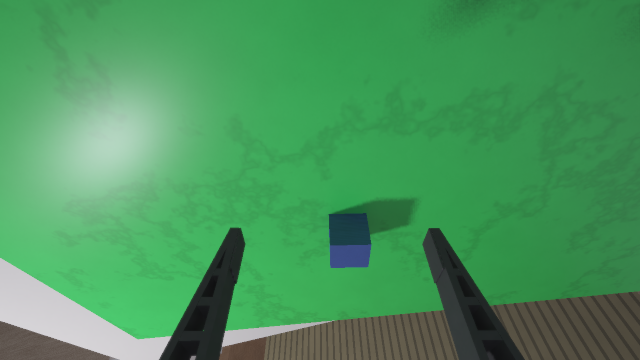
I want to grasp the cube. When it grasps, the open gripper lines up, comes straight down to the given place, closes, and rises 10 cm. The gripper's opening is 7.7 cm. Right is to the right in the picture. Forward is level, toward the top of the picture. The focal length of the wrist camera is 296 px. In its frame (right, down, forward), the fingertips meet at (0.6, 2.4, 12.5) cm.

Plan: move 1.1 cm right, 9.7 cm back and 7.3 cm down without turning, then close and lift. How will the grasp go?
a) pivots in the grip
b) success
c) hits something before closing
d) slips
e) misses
b
